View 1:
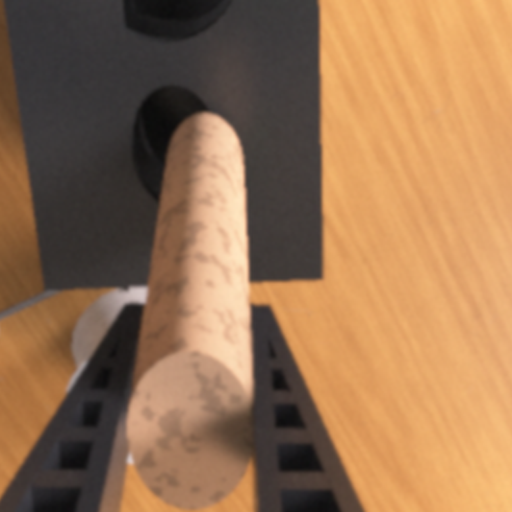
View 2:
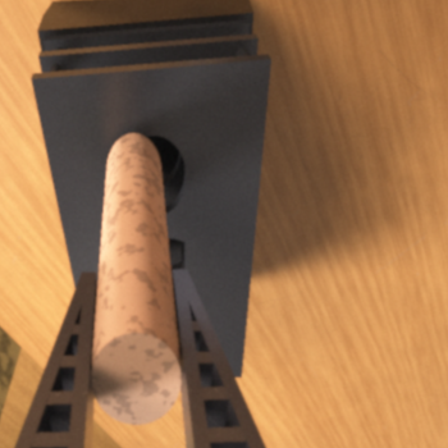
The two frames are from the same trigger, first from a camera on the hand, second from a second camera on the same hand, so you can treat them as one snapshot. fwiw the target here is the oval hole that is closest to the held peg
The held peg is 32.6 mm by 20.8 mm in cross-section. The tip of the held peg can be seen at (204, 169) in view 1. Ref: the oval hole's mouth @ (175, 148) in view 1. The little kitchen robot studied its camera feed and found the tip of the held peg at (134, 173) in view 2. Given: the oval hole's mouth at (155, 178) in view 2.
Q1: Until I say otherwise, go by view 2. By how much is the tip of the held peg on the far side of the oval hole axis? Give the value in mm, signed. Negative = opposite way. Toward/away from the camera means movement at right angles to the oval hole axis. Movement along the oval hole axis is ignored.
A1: -4.9

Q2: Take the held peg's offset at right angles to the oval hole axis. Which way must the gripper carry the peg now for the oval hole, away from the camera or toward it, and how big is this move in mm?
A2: Away from the camera, 4.9 mm.

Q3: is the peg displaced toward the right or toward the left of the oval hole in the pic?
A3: toward the left

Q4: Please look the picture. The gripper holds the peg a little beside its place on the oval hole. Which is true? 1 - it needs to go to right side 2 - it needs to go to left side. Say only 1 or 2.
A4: 1

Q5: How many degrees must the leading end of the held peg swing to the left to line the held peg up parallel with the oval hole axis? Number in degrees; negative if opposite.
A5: 1

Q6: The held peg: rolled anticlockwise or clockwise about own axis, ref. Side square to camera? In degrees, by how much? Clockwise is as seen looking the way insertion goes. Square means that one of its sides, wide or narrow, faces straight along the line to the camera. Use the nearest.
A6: 1° anticlockwise

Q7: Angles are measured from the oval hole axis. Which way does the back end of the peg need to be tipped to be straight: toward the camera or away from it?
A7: The back end needs to be tipped away from the camera.

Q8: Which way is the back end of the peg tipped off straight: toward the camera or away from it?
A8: The back end is tipped toward the camera.

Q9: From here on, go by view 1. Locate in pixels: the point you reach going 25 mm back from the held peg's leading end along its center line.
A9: (202, 212)

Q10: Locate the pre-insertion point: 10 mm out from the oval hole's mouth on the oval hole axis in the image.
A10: (172, 162)

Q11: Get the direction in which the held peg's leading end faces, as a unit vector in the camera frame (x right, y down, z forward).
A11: [-0.01, -0.38, 0.93]

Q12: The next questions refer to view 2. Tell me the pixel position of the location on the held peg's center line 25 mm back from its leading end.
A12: (134, 208)

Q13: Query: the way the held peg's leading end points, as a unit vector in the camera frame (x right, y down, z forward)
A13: [-0.01, -0.62, 0.78]

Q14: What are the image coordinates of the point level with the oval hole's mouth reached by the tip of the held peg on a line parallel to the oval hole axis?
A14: (133, 168)

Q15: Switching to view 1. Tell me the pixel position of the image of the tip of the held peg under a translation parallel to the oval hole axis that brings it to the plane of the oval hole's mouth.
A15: (205, 164)

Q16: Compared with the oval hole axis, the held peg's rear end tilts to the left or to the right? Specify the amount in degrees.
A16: 1° right
